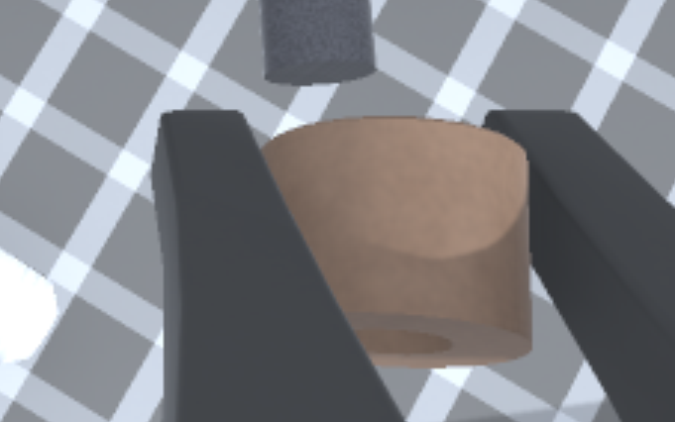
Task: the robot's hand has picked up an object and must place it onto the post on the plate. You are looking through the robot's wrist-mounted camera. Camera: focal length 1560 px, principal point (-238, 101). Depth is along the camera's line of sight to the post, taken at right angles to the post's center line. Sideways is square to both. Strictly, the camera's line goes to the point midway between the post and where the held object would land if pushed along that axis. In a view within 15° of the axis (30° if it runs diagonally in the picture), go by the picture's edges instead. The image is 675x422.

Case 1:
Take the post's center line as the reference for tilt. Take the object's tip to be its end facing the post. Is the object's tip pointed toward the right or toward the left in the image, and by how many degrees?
Toward the right, 5°
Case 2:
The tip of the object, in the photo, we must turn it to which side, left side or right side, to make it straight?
left
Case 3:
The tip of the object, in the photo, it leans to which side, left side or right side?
right
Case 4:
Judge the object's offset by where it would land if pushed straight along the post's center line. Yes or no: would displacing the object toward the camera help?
Yes
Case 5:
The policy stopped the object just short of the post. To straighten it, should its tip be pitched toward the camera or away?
Its tip should be pitched toward the camera.
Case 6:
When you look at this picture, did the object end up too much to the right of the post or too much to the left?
right
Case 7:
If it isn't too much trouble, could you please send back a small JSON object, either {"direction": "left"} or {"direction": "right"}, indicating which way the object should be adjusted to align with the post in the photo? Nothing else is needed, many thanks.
{"direction": "left"}
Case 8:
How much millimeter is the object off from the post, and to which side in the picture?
4.0 mm to the right
